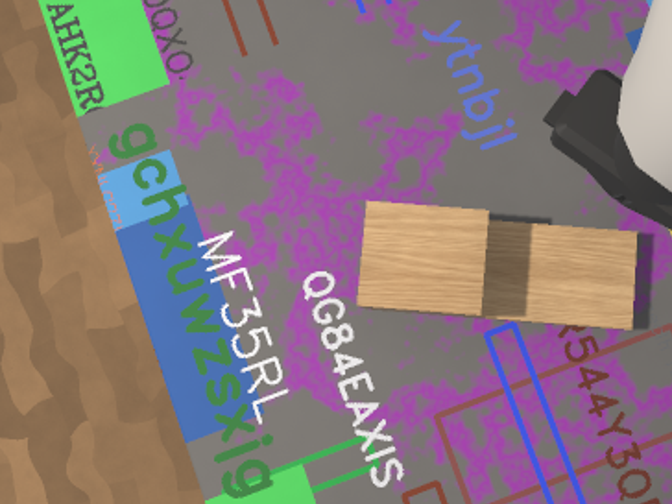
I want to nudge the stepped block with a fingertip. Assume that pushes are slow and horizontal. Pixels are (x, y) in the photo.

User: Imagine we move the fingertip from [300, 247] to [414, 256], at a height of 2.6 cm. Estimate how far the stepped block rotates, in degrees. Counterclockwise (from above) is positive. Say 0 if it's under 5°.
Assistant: 0
